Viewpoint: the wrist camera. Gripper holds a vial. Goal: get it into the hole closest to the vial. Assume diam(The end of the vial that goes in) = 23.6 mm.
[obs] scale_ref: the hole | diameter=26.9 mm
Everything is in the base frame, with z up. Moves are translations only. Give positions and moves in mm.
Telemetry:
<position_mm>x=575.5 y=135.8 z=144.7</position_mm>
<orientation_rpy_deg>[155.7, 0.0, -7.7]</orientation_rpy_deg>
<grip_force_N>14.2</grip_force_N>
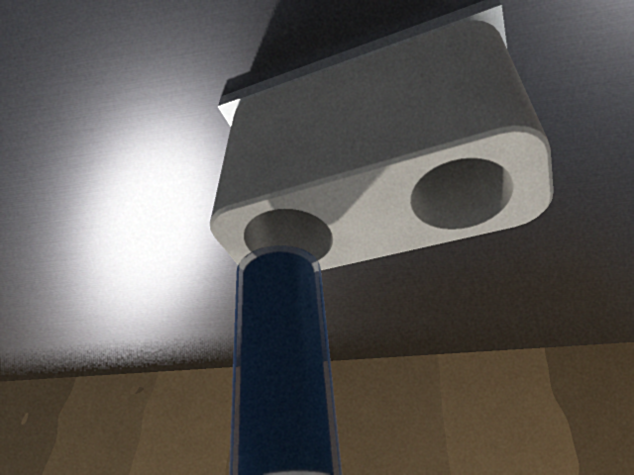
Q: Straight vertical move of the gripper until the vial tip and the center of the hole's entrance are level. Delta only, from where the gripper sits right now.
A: x=0.0 y=0.0 z=-12.4
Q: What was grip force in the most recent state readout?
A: 14.2 N
